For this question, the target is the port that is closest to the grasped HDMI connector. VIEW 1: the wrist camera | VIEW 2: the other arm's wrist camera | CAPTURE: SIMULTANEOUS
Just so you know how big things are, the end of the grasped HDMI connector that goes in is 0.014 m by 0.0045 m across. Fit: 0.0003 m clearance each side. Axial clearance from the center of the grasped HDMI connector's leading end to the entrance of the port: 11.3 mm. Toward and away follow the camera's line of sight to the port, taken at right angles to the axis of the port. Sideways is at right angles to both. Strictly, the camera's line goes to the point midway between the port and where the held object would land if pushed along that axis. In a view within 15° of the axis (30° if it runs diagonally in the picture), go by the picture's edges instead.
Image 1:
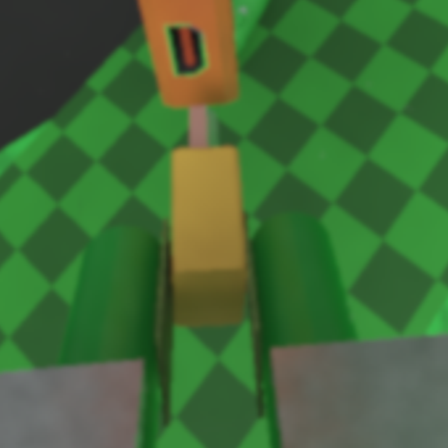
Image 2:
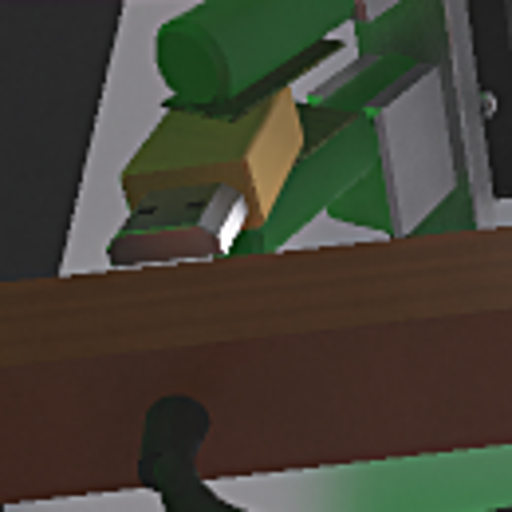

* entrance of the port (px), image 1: [187, 50]
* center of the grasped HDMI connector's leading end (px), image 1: [202, 131]
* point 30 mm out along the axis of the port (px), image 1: [189, 221]
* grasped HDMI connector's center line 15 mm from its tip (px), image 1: [205, 210]
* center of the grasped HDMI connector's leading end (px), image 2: [162, 246]
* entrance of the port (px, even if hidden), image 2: [212, 313]
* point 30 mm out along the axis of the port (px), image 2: [258, 169]
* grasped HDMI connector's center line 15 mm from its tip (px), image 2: [206, 175]
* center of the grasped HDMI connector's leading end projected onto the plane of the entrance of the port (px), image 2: [136, 307]
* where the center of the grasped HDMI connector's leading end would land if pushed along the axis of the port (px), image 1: [201, 74]
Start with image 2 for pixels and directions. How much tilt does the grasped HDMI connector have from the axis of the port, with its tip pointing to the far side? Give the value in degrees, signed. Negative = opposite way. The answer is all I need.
5.1
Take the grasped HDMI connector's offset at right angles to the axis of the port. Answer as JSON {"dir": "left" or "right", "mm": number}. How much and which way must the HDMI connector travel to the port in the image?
{"dir": "right", "mm": 7.7}
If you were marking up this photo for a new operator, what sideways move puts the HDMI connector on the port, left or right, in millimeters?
Right, 7.7 mm
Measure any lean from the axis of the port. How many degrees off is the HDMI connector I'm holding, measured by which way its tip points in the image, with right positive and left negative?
-6.6°
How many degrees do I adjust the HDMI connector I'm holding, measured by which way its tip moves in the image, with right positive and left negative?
6.6°
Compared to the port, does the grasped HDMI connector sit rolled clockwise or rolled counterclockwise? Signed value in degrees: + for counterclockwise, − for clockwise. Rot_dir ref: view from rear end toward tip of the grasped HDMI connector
-5.7
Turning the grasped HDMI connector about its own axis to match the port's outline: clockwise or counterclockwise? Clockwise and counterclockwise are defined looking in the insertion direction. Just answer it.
counterclockwise
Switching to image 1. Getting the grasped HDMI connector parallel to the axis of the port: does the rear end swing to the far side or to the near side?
far side
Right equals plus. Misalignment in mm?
2.3 mm
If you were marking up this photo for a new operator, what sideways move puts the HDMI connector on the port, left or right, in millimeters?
Left, 2.3 mm
